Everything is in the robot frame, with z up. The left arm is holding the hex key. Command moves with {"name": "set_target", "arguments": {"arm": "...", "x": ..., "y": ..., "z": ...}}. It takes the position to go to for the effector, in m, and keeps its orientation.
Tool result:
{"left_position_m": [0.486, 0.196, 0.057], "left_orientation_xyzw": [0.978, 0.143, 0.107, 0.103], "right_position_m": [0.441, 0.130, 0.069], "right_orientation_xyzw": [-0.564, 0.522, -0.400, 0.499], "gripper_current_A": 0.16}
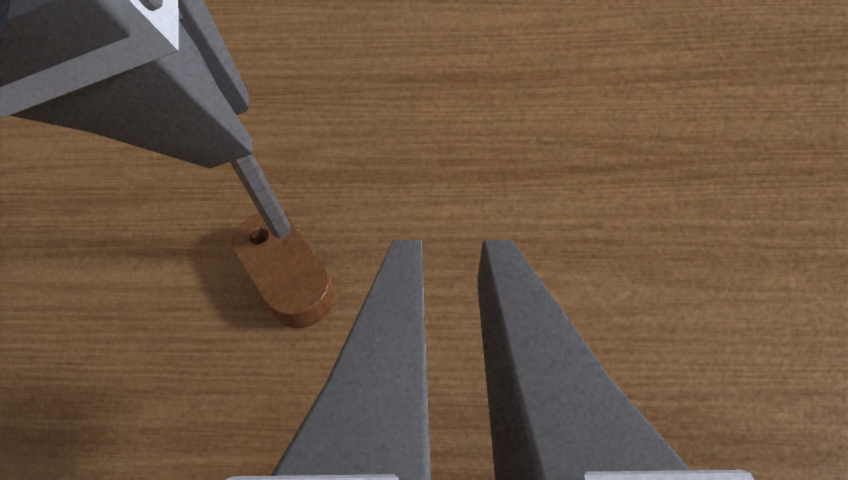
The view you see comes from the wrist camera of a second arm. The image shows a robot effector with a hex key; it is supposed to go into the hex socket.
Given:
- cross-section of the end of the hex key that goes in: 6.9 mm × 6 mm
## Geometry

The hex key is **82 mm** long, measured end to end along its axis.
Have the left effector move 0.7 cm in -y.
{"name": "set_target", "arguments": {"arm": "left", "x": 0.486, "y": 0.189, "z": 0.057}}
